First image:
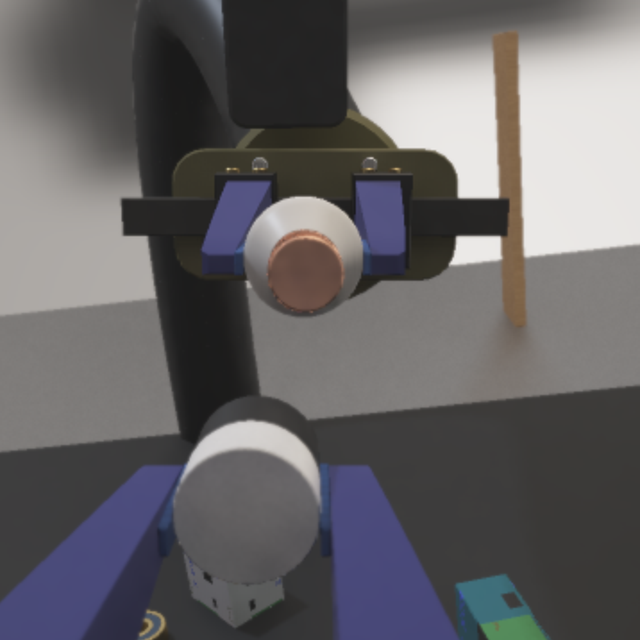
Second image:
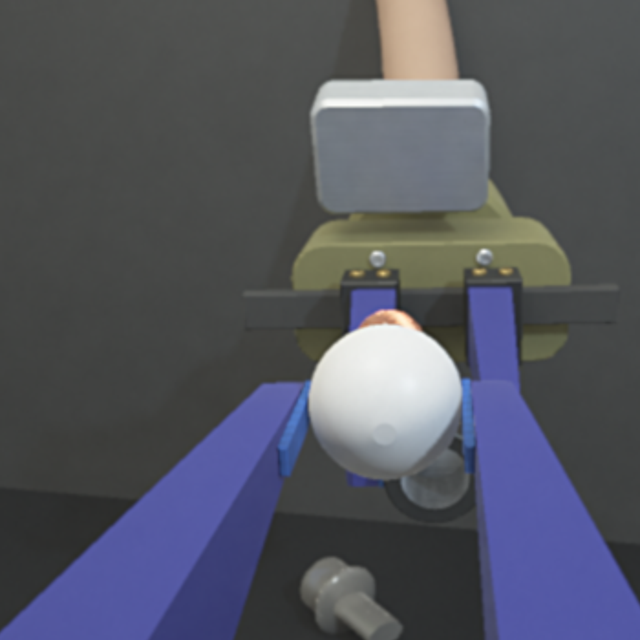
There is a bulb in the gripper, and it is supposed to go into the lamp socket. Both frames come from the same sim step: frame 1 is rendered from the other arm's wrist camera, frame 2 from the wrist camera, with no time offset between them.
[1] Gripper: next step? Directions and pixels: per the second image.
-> Shift the bulb 9 mm right and 27 mm farther from the camera. Then push it straight in.
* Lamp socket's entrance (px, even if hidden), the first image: (258, 453)
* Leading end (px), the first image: (306, 274)
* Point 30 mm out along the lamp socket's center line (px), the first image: (268, 399)
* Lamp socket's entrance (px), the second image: (435, 478)
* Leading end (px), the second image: (389, 342)
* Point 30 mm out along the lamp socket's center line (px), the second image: (436, 573)
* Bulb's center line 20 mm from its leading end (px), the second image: (387, 386)
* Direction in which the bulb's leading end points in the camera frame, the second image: [-0.06, -0.27, 0.96]
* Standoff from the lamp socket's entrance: 3 mm
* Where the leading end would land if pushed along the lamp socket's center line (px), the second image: (390, 336)
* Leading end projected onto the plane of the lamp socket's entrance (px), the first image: (305, 277)
